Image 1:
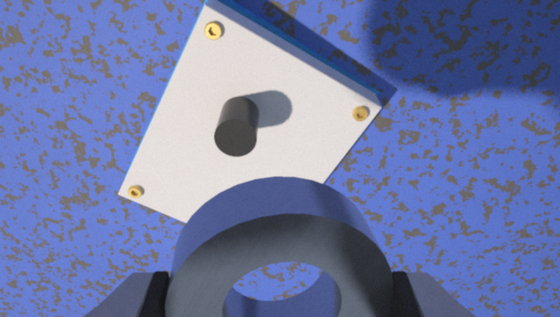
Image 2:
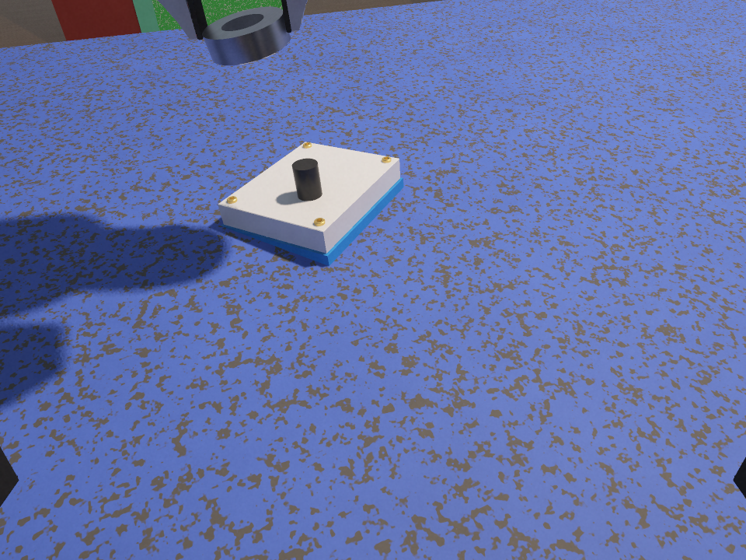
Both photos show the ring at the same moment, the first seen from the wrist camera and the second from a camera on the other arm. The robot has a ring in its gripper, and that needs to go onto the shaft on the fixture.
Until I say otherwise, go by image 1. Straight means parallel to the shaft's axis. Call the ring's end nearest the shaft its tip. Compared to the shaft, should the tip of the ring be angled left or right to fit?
Right.

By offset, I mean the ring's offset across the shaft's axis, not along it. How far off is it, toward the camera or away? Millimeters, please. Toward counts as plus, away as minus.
+8.9 mm

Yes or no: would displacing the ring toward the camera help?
No

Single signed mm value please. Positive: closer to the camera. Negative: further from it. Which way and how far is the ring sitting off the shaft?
8.9

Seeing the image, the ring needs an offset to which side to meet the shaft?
The left

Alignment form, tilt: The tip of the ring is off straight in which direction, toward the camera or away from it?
The tip is off straight by 6° away from the camera.

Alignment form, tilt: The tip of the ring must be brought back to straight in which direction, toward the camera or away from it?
The tip must be brought back 6° toward the camera.

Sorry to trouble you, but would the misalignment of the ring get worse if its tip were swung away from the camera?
Yes
